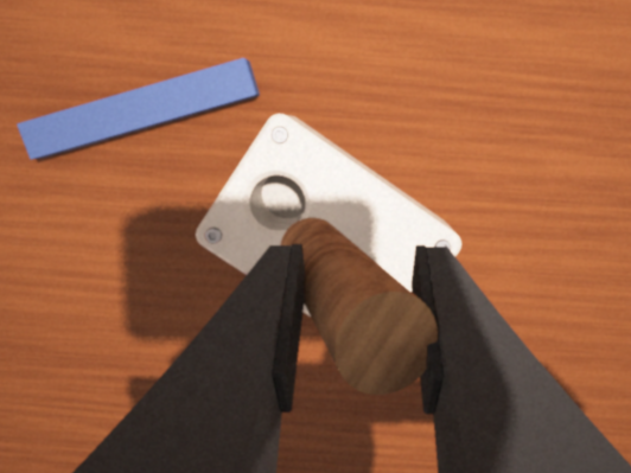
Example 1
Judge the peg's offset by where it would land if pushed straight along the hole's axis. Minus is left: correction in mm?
-13 mm

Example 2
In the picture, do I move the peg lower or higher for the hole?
Move it higher in the picture.

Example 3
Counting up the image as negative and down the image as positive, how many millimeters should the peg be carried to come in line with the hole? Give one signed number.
-7 mm

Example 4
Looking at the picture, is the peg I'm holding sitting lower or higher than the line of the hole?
lower

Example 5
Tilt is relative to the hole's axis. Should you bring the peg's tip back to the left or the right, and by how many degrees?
The right, 17.1°
